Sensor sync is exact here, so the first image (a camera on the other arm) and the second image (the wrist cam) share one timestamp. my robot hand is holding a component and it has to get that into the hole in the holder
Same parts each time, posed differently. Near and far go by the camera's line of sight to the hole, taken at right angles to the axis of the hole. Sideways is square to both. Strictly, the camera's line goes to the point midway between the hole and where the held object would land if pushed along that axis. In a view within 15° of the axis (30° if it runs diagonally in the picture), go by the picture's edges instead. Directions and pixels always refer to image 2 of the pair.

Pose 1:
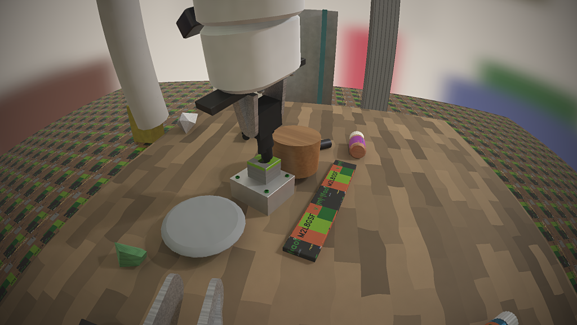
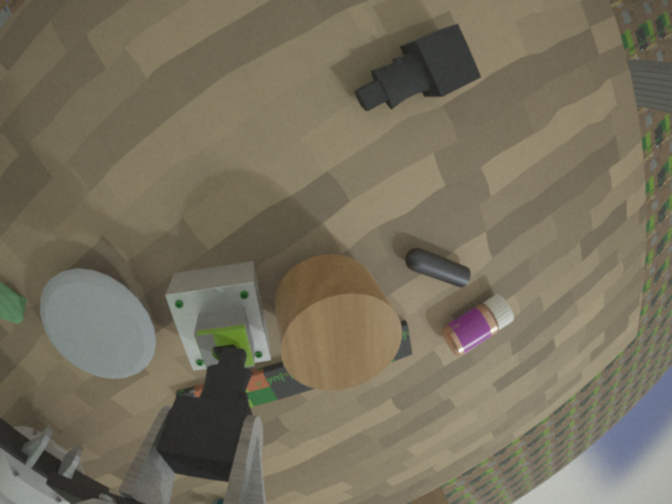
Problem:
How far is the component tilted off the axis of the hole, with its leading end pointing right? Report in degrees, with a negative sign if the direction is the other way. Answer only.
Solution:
+11

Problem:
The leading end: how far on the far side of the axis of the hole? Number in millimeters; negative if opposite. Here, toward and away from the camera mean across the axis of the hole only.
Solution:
-1.2

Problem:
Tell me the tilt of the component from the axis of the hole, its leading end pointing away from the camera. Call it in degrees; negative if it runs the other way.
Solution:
-8

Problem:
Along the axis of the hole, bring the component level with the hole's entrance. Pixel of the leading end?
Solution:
[235, 350]

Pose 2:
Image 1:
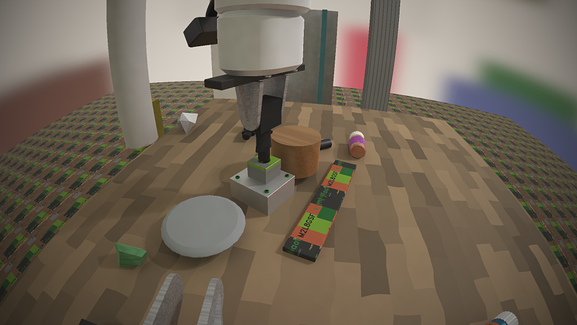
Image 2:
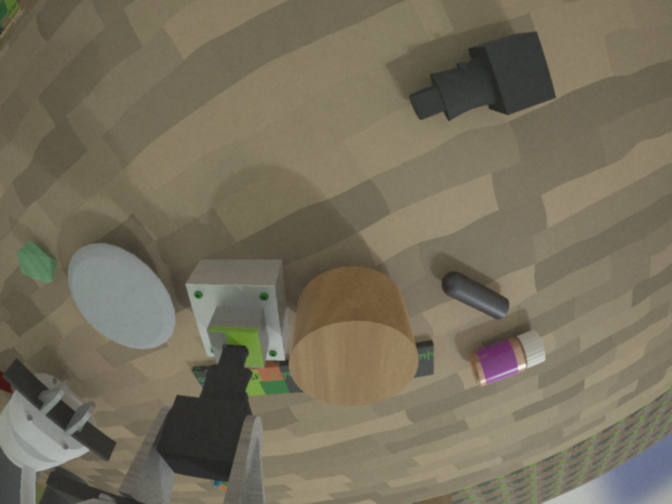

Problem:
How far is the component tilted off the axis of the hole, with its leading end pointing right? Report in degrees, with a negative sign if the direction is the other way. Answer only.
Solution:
0

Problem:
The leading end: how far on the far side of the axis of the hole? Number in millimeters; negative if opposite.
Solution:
0.0

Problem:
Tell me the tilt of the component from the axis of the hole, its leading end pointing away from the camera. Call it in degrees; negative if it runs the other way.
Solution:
0

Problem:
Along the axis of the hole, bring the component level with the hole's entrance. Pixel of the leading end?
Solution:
[235, 350]
